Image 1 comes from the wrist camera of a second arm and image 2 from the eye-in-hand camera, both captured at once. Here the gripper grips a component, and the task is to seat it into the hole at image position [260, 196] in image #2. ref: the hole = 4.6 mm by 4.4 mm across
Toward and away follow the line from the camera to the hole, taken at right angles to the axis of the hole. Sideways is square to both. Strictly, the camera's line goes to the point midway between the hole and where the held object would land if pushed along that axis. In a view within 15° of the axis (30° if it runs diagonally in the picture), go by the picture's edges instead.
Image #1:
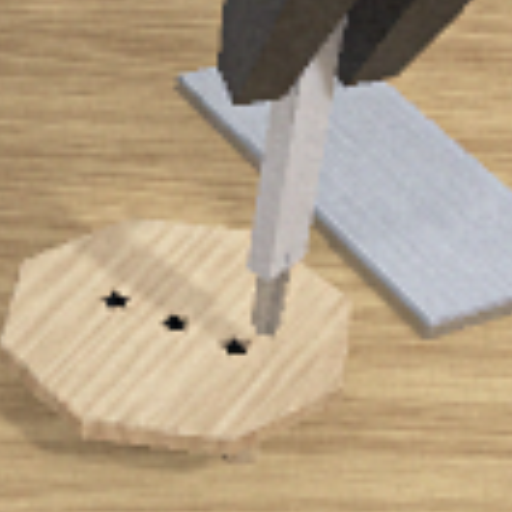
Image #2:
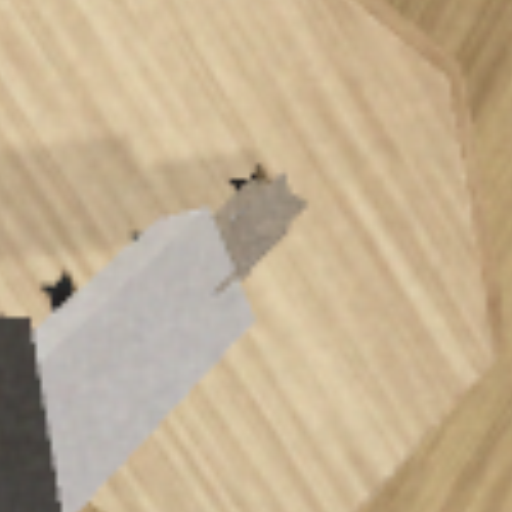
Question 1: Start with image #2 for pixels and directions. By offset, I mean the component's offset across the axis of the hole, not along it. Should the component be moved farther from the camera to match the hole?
Yes
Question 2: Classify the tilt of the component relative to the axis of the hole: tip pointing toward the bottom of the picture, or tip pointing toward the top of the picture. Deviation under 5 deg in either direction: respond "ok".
ok
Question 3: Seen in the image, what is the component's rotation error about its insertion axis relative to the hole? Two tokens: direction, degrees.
clockwise 12
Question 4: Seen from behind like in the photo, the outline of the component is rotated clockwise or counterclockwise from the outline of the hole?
clockwise
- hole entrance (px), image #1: (234, 346)
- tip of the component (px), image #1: (265, 329)
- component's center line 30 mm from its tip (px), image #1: (297, 125)
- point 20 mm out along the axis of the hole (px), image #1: (253, 219)
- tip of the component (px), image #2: (277, 200)
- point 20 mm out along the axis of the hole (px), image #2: (119, 331)
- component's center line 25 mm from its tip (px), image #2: (89, 385)
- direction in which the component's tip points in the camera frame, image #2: [0.40, -0.49, 0.77]
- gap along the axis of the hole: 4.6 mm
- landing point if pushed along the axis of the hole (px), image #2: (305, 172)
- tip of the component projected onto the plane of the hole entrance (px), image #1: (260, 357)
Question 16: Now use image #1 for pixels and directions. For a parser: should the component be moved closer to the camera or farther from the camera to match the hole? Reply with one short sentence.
It should be moved farther from the camera.
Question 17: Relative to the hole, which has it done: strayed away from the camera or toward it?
toward
